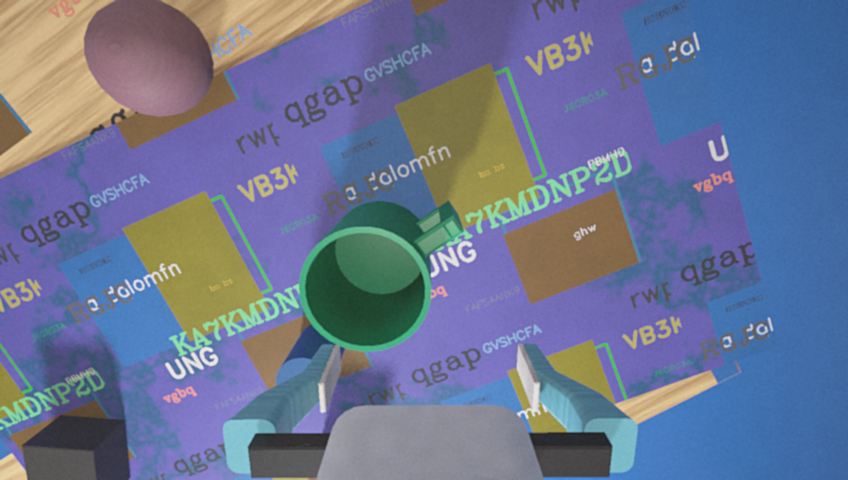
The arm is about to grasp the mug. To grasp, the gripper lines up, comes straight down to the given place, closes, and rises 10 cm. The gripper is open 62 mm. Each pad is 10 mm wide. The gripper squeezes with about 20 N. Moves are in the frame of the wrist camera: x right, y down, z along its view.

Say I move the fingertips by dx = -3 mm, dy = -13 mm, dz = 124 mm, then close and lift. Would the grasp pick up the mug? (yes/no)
yes

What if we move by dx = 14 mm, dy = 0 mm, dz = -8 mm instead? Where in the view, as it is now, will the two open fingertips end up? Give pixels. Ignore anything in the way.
[378, 363] and [565, 362]

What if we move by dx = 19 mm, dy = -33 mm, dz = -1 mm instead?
[393, 261] and [570, 260]

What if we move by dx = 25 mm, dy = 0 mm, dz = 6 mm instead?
[412, 352] and [582, 351]

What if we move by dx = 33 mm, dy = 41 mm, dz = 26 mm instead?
[433, 441] and [585, 440]

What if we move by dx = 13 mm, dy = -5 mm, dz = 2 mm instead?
[377, 341] and [551, 340]

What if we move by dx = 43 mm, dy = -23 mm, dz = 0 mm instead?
[461, 292] and [638, 291]

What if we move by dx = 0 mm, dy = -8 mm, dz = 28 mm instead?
[353, 320] and [503, 319]

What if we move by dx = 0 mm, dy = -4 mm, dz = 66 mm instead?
[365, 315] and [489, 314]
